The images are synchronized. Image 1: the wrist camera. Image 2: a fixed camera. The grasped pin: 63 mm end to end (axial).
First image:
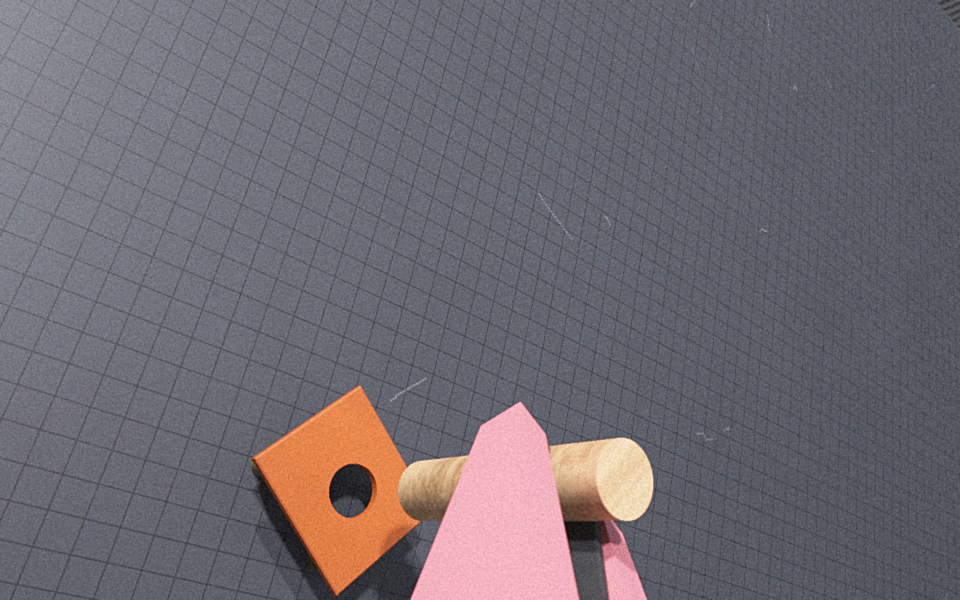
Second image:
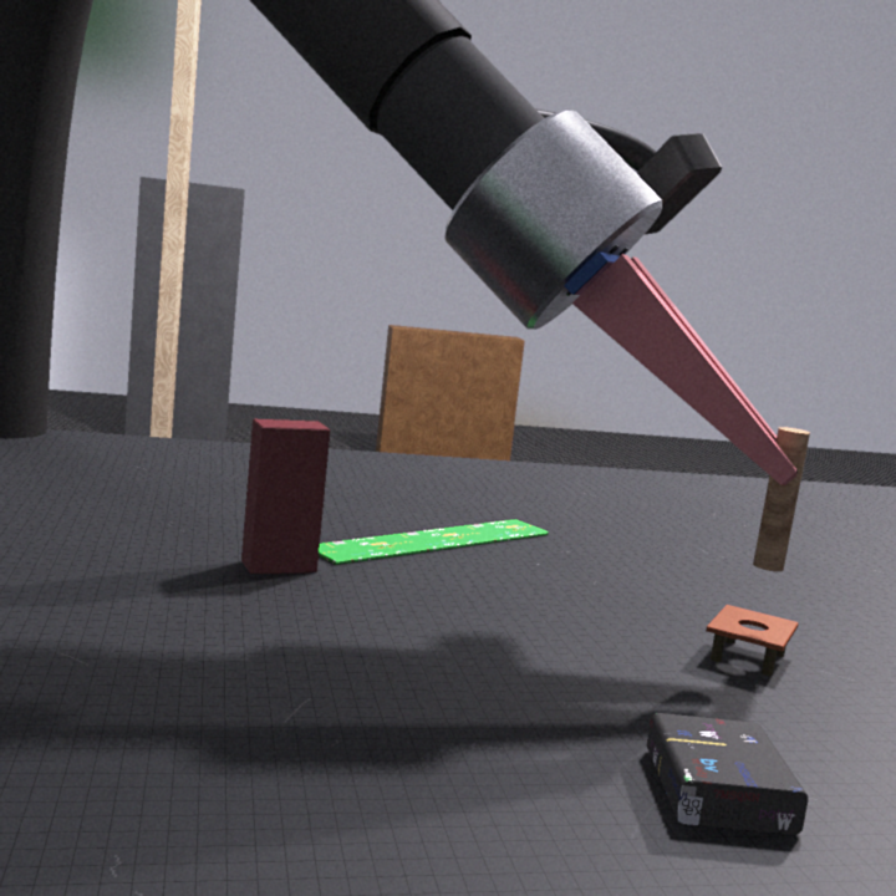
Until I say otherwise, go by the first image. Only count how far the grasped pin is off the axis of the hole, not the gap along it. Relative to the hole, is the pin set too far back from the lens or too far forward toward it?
Too far back from the lens, 3 mm.
